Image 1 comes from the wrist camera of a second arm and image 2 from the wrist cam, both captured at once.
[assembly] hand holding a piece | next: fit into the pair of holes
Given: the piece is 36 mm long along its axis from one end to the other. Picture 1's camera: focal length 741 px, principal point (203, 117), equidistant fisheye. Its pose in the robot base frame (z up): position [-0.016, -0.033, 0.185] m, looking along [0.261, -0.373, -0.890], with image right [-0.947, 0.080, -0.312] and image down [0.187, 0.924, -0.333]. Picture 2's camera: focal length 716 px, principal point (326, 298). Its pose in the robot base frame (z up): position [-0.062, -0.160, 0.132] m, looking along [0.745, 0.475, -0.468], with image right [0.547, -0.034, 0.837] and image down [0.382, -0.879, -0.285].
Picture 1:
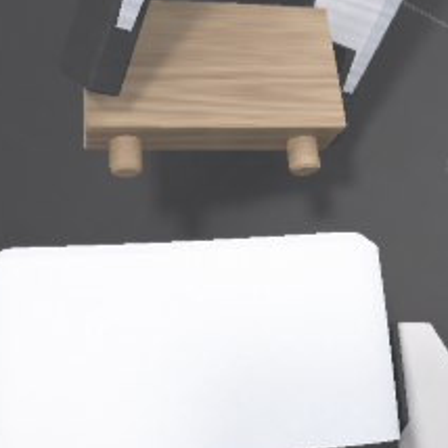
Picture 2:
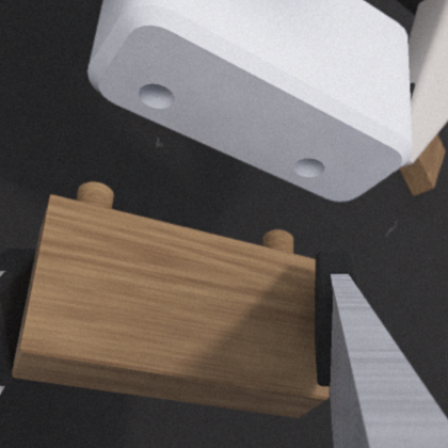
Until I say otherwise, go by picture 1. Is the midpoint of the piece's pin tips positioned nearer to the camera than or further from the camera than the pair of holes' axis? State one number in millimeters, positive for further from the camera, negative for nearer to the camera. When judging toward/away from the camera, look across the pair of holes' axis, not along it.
+4.7
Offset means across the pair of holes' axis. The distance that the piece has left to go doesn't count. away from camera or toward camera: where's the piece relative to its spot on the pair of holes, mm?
away from camera, 4.7 mm
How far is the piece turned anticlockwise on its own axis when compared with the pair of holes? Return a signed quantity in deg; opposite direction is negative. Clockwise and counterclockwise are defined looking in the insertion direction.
+10
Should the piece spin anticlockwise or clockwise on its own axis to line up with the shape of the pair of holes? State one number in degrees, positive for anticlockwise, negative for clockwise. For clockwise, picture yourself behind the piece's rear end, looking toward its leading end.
-10
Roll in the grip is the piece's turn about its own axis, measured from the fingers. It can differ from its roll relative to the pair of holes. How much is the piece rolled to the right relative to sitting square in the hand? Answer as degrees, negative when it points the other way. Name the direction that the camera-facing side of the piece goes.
-25
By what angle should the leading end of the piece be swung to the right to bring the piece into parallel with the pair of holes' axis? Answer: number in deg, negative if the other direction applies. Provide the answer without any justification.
-1
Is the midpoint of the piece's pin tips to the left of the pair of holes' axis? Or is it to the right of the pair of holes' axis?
Right
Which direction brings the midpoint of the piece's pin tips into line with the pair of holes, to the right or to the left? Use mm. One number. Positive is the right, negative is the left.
-5.8
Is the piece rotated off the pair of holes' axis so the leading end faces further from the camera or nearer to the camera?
Further
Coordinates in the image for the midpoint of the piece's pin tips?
(218, 172)
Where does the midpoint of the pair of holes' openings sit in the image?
(194, 265)
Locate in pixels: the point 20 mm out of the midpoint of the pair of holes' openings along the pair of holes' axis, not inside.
(188, 165)
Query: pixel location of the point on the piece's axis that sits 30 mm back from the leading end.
(206, 41)
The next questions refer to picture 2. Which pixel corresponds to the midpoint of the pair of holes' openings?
(237, 134)
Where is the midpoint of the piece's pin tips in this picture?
(192, 214)
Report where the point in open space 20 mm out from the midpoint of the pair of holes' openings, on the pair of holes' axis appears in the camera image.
(230, 215)
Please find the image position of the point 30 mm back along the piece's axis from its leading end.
(180, 356)
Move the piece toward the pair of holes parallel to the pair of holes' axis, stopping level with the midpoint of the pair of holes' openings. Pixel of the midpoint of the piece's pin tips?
(201, 133)
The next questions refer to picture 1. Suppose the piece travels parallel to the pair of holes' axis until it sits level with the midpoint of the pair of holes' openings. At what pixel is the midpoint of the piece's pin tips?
(225, 269)
